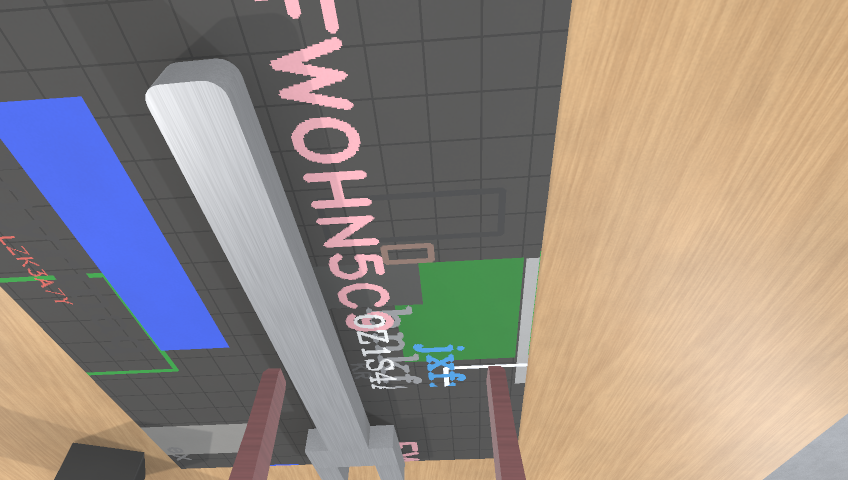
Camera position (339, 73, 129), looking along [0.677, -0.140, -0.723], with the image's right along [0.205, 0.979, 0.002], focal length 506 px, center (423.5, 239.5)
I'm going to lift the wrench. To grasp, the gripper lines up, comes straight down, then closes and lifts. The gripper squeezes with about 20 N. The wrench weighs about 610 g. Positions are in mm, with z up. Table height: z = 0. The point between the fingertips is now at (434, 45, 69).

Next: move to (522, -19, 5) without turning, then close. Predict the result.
It's held firmly, and lifts cleanly.
